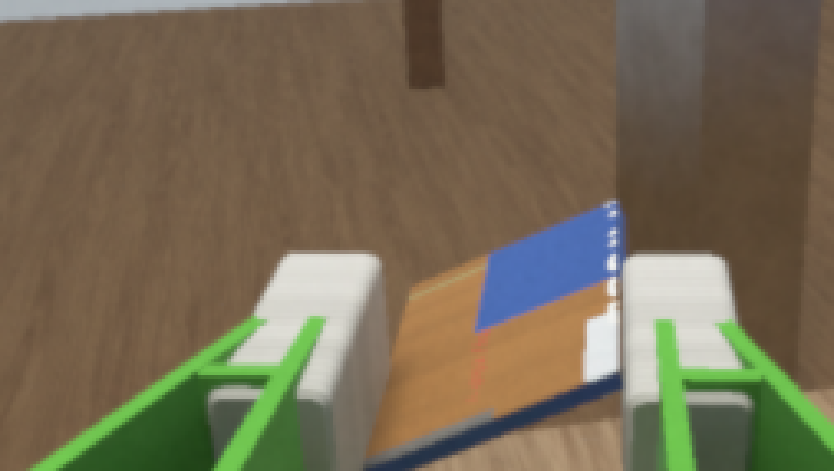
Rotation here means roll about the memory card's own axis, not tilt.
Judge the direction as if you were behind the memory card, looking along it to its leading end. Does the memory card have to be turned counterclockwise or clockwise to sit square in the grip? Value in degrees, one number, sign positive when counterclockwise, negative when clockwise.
-25
